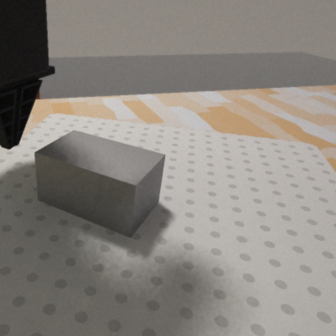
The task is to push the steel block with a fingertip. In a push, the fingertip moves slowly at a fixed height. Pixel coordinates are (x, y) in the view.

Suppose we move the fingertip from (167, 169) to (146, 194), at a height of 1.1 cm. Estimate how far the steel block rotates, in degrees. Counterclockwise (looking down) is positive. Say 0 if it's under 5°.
-28
